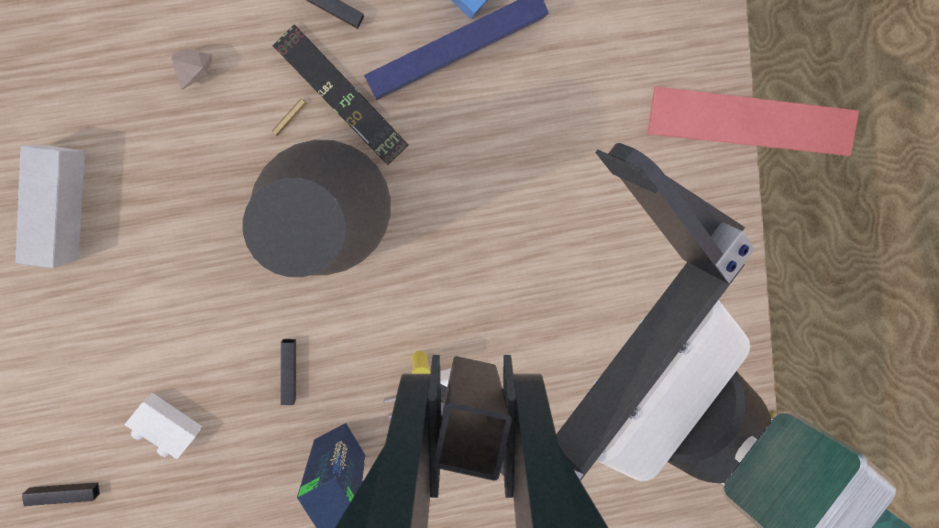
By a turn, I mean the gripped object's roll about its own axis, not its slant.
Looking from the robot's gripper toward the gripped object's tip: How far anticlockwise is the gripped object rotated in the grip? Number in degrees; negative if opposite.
-12

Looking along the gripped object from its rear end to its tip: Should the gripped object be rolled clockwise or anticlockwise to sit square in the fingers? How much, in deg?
12° anticlockwise
